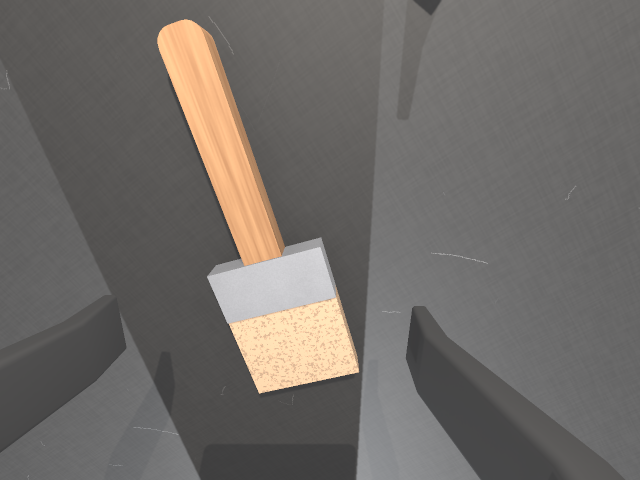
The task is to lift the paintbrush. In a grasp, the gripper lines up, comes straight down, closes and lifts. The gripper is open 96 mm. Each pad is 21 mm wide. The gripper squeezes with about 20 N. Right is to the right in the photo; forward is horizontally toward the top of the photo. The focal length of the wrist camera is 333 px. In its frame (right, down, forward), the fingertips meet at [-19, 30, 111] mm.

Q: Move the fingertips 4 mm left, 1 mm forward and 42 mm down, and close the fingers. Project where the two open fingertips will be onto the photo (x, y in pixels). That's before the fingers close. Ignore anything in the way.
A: [168, 268] and [379, 276]

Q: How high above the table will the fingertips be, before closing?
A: 14 mm

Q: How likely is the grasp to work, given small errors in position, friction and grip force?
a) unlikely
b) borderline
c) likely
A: b
